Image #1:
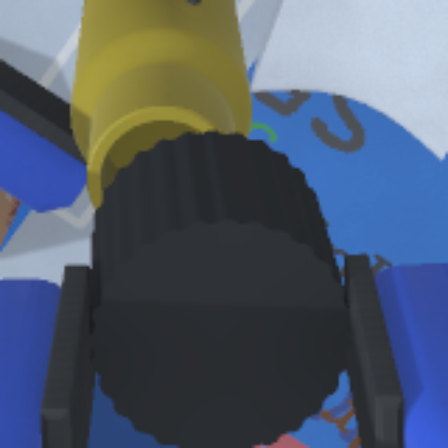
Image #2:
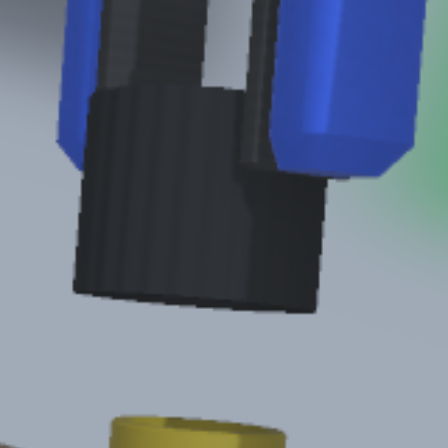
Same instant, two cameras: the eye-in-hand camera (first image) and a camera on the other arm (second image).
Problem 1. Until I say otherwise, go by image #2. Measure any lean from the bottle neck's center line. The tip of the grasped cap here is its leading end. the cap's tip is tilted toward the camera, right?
yes

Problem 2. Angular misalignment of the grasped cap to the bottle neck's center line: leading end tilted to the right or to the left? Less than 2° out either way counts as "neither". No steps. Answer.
neither

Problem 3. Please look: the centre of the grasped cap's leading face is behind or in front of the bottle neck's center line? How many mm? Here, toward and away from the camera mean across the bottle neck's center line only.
Behind, 3 mm

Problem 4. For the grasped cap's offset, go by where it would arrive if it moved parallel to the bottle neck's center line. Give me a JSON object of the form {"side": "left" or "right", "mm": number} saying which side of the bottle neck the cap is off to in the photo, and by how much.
{"side": "left", "mm": 1}

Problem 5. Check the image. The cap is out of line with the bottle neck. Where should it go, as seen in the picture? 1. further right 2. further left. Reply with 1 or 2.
1

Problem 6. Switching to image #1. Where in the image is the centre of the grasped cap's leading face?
(207, 237)

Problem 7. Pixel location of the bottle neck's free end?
(163, 179)

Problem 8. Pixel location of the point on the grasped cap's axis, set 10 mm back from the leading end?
(218, 313)

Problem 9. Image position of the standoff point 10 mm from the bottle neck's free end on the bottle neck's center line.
(164, 241)

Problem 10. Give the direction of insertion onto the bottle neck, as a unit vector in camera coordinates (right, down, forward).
[-0.03, -0.23, 0.97]

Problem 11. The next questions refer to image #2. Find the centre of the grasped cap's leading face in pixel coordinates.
(194, 302)

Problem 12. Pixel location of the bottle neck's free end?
(199, 424)

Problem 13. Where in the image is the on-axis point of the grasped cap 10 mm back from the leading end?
(206, 153)

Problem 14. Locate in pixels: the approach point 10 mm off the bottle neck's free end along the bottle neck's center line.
(211, 271)

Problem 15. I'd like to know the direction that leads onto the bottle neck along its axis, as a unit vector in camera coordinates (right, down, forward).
[-0.08, 1.00, 0.02]

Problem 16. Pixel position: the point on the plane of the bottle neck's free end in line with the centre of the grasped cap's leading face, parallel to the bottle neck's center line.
(184, 420)

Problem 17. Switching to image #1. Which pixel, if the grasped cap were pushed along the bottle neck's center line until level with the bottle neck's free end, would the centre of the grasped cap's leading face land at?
(203, 188)
